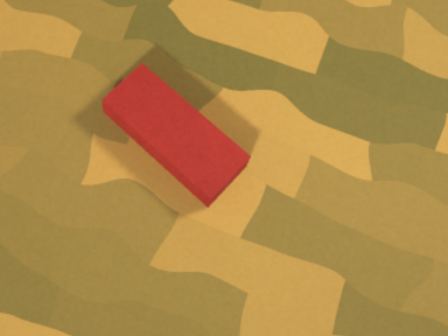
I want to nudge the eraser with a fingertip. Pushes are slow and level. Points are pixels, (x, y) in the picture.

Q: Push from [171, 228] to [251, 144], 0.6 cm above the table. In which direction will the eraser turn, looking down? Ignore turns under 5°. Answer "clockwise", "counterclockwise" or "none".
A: counterclockwise
